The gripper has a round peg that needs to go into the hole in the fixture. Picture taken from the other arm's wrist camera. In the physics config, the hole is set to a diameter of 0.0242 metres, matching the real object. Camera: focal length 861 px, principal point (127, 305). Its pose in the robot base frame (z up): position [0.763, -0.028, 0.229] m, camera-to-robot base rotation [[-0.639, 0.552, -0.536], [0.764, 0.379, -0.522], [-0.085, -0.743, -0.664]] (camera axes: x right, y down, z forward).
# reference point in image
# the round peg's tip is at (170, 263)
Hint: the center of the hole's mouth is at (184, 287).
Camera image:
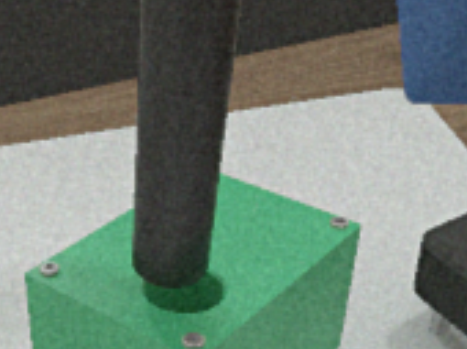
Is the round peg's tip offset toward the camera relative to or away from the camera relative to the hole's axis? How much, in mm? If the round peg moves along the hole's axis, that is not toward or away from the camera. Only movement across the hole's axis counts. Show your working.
Tip at (170, 263), hole at (184, 287)
Gap along the axis ≈ 7.6 mm
Pushed straight in, it lands at (169, 285)
Its miss has a component of 1.9 px away from the camera
Scale that way ≈ 1.91 px/mm
Offset = 1.9 / 1.91 = 1.0 mm
Final answer: Away, 1.0 mm

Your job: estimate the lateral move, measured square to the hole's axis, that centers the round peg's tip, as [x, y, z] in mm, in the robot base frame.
[-1.9, 4.2, -0.2]

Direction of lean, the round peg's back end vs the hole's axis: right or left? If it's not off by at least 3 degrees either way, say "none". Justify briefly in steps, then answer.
Tip at (170, 263)
50 mm back along its center line: (181, 120)
If it were straight, that would be at (174, 105)
The difference has a component of 7.9 px right
At about 3.87 px/mm, that's 7.9 / 3.87 = 2.0 mm
Its back end leans asin(2.0 / 50) = 2° that way, so its tip points left
Final answer: none

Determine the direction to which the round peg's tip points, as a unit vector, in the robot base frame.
[0.02, -0.12, -0.99]

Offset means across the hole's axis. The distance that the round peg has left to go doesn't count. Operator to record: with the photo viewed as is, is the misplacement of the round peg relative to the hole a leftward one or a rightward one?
Leftward

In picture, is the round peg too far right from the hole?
No

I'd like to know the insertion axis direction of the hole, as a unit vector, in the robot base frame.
[0.12, 0.00, -0.99]

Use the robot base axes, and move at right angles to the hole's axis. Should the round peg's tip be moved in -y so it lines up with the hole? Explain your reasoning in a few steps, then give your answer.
Move right ≈ 4.5 mm, along [-0.59, 0.80, -0.07]
Move away from the camera ≈ -1.0 mm, along [-0.80, -0.59, -0.10]
y: 4.5 × 0.8 + -1.0 × -0.59 = 4.2 mm
Final answer: No

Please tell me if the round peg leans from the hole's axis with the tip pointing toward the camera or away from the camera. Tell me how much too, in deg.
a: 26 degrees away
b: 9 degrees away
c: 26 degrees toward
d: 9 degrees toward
b

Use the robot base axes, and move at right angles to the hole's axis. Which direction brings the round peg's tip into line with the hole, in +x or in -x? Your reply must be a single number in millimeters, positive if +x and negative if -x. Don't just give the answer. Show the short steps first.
Move right ≈ 4.5 mm, along [-0.59, 0.80, -0.07]
Move away from the camera ≈ -1.0 mm, along [-0.80, -0.59, -0.10]
x: 4.5 × -0.59 + -1.0 × -0.8 = -1.9 mm
Final answer: -1.9
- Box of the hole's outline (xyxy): [144, 264, 224, 311]
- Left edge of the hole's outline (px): (144, 286)
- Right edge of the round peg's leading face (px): (205, 266)
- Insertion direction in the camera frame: [0.01, 0.80, 0.60]
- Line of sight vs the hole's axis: 55 degrees
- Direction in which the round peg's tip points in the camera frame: [-0.02, 0.70, 0.71]
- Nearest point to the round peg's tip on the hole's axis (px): (185, 266)
